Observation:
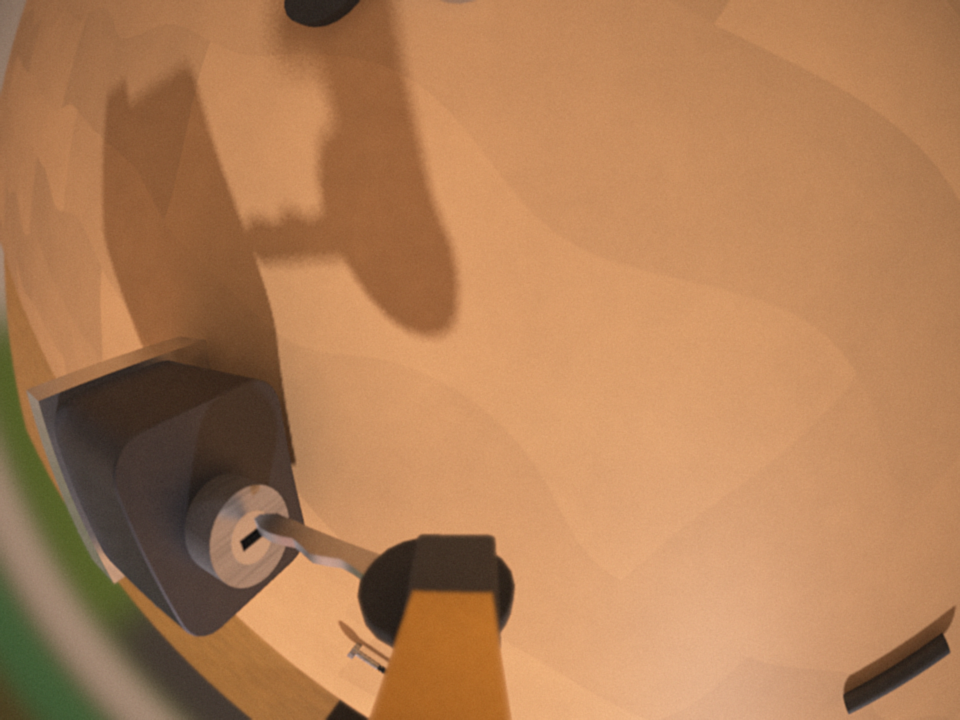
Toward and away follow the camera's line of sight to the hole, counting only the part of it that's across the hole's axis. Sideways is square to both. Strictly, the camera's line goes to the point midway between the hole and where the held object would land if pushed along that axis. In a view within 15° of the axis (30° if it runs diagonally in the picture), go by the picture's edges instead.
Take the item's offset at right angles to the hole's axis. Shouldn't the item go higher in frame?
No

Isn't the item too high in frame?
Yes

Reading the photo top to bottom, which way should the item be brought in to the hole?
Toward the bottom

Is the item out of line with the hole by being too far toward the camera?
Yes

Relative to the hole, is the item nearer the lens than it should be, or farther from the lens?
Nearer
